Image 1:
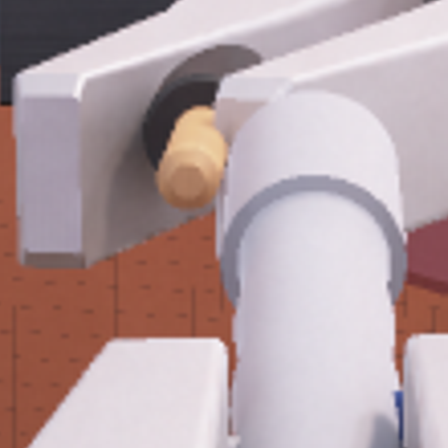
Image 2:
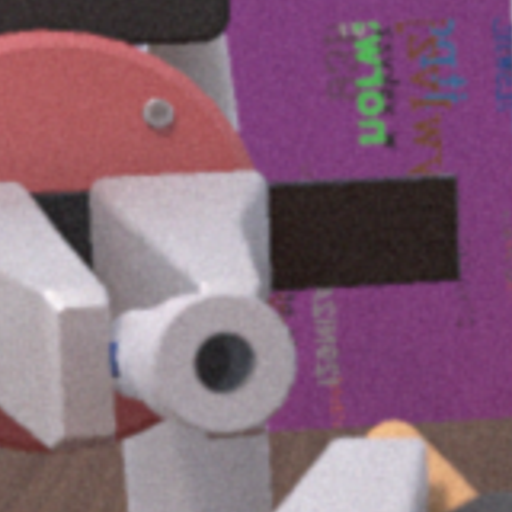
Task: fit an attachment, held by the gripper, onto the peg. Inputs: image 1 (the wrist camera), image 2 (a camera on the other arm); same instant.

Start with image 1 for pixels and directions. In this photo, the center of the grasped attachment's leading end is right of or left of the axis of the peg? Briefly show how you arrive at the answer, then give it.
Leading end at x=312, y=171, peg at x=187, y=181
Gap along the axis ≈ 19.3 mm
Pushed straight on, it lands at x=311, y=138
Its miss has a component of 124.1 px right
Scale that way ≈ 12.59 px/mm
Offset = 124.1 / 12.59 = 9.9 mm
Answer: right
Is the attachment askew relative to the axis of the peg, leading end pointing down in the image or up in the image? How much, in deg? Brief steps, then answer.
Leading end at x=312, y=171
30 mm back along its center line: x=314, y=332
If it were straight, that would be at x=312, y=237
The difference has a component of 97.3 px down in the image
At about 15.94 px/mm, that's 97.3 / 15.94 = 6.1 mm
Its tail end leans asin(6.1 / 30) = 12° that way, so its leading end points up in the image
Answer: 12° up
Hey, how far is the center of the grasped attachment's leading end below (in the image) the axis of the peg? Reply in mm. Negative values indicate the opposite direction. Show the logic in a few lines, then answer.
Leading end at x=312, y=171, peg at x=187, y=181
Gap along the axis ≈ 19.3 mm
Pushed straight on, it lands at x=311, y=138
Its miss has a component of 42.8 px up in the image
Scale that way ≈ 12.48 px/mm
Offset = 42.8 / 12.48 = 3.4 mm
Answer: -3.4
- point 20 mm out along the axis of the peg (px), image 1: x=175, y=219
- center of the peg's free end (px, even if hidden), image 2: x=389, y=448
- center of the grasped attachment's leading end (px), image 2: x=225, y=363
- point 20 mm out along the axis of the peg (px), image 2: x=337, y=390
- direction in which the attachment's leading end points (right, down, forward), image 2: [0.29, -0.04, -0.96]
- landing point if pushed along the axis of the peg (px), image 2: x=264, y=417
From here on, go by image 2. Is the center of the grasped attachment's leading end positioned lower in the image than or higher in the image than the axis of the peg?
higher
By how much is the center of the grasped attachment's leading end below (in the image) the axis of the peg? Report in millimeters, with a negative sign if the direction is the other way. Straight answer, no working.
-3.3
